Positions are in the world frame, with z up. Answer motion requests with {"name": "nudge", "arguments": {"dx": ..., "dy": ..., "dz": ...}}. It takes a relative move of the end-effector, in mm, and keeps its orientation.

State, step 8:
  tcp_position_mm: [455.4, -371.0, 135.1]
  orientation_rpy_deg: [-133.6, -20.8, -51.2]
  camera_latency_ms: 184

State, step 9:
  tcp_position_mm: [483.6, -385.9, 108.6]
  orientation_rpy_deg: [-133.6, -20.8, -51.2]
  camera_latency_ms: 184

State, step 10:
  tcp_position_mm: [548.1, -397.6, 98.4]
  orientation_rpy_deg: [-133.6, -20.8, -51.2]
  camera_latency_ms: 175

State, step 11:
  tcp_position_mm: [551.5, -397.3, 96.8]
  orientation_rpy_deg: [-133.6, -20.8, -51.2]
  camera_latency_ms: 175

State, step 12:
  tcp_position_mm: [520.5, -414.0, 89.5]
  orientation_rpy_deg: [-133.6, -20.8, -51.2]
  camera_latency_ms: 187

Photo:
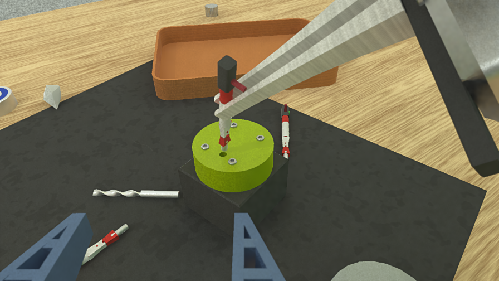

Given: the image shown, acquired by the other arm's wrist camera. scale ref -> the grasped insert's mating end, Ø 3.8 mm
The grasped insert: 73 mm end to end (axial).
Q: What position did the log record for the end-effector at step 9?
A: [483.6, -385.9, 108.6]
